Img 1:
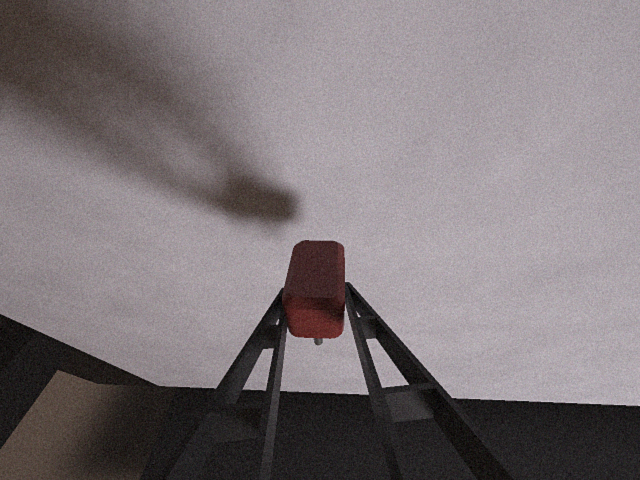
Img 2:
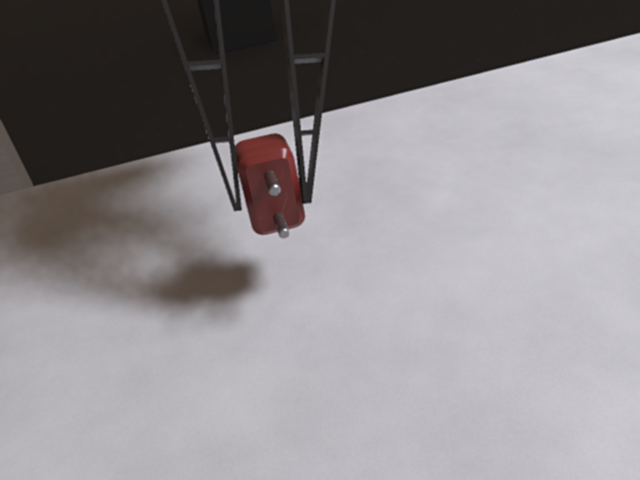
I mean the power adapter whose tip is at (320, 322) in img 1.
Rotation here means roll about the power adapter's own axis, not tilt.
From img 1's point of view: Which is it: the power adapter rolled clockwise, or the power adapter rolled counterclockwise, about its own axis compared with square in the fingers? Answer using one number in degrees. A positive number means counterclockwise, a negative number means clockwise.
-8.1

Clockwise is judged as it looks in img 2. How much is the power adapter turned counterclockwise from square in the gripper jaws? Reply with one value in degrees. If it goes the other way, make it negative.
8.1

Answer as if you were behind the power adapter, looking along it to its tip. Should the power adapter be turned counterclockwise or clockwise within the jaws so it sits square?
counterclockwise
